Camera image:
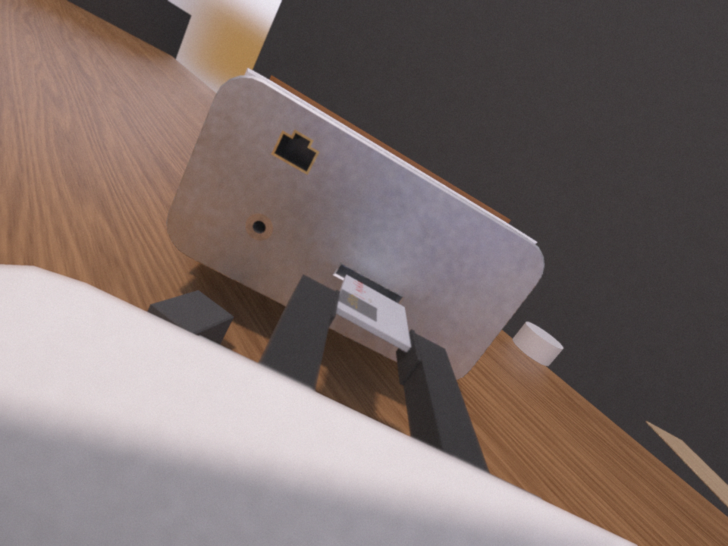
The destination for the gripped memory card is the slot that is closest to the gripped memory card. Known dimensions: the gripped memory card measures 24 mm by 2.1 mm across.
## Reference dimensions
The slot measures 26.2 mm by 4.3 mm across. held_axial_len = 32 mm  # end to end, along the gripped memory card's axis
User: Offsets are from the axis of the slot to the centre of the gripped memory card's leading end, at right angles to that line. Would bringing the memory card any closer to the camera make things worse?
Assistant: No
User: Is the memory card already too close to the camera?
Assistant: No
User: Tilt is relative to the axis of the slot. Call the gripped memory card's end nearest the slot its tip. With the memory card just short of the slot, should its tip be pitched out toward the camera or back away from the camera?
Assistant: Out toward the camera
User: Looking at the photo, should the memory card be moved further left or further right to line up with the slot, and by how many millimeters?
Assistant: Further left, 1.7 mm
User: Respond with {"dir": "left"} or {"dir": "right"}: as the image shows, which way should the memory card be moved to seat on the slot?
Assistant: {"dir": "left"}
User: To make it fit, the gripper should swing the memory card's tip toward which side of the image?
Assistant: Left
